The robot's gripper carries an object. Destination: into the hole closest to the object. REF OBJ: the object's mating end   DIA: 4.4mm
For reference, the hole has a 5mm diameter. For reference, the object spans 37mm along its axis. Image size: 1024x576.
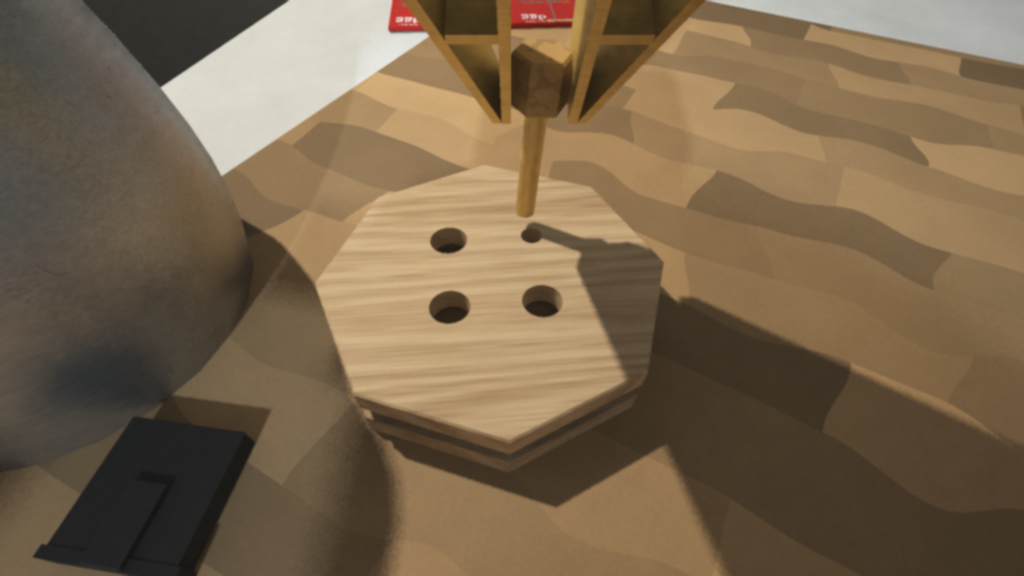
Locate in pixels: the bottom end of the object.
(524, 211)
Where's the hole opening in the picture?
(531, 235)
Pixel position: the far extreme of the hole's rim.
(531, 228)
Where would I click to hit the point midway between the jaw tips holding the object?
(539, 97)
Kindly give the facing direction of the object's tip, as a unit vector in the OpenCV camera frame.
[-0.07, 0.63, 0.78]
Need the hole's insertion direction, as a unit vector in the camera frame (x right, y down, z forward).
[-0.01, 0.63, 0.78]
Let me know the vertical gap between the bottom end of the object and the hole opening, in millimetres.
4.2
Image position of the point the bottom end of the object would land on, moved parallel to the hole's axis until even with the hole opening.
(524, 224)
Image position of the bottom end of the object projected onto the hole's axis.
(532, 222)
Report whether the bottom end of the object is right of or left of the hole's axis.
left
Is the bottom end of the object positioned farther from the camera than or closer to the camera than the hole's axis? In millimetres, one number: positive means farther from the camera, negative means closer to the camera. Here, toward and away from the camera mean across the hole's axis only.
3.6
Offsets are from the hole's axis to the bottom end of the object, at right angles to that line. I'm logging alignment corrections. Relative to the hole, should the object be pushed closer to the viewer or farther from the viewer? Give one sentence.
It should be pushed closer to the viewer.
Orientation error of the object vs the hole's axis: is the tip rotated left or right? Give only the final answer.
left
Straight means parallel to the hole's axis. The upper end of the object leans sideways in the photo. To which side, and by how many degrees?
Right, 3°
